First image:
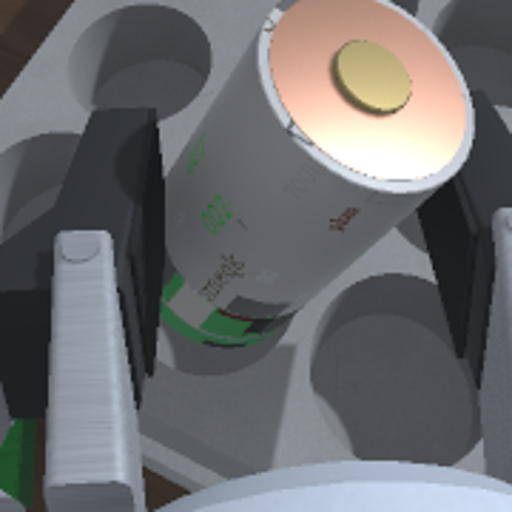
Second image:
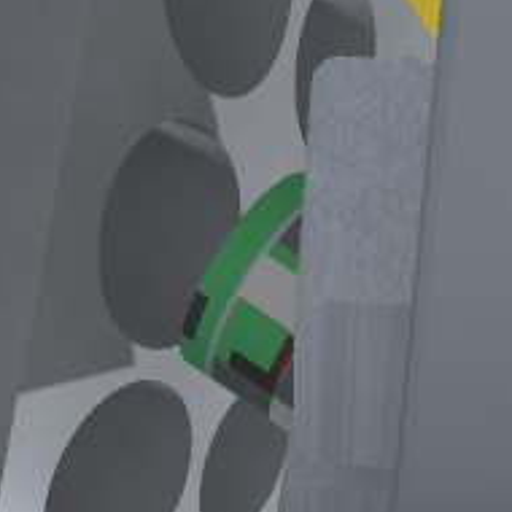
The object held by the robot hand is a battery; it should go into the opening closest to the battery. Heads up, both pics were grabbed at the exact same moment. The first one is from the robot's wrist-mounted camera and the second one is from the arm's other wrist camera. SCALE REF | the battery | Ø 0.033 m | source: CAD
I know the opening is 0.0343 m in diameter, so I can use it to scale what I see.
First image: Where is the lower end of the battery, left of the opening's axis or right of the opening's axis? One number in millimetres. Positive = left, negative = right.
-2.3
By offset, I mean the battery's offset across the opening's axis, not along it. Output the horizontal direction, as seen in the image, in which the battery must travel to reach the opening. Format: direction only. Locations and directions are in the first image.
left
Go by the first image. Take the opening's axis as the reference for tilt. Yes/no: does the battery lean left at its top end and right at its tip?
no
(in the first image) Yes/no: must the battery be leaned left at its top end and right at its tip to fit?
yes
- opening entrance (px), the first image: (213, 281)
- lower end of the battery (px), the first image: (221, 255)
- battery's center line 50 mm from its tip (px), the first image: (335, 119)
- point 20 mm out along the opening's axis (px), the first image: (205, 242)
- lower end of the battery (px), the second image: (248, 269)
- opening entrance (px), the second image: (178, 239)
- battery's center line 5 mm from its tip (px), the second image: (276, 288)
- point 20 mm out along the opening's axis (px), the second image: (295, 268)
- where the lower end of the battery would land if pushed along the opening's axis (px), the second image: (181, 252)
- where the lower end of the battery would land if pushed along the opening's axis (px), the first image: (224, 277)
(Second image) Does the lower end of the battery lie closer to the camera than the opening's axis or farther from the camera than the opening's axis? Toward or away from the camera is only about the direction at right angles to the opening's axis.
farther
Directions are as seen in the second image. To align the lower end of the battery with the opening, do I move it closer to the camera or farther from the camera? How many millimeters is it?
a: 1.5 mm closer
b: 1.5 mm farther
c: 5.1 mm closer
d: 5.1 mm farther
a
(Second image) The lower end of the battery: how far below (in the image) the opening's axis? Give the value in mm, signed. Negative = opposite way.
+1.7
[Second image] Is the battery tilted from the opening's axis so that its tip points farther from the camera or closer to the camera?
closer
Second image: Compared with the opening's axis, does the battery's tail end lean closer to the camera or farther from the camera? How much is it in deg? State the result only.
farther, 12°
